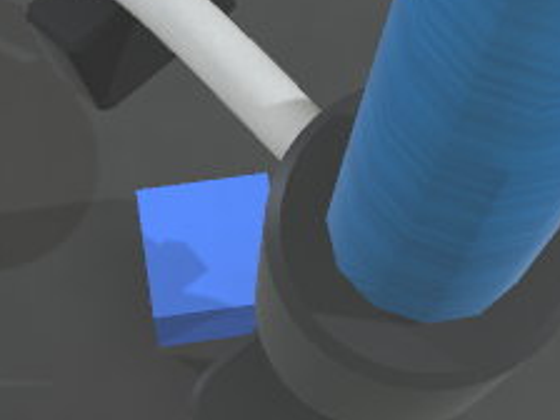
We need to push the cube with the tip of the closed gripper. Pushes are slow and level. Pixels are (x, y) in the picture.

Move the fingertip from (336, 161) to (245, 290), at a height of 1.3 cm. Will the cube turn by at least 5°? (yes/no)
yes
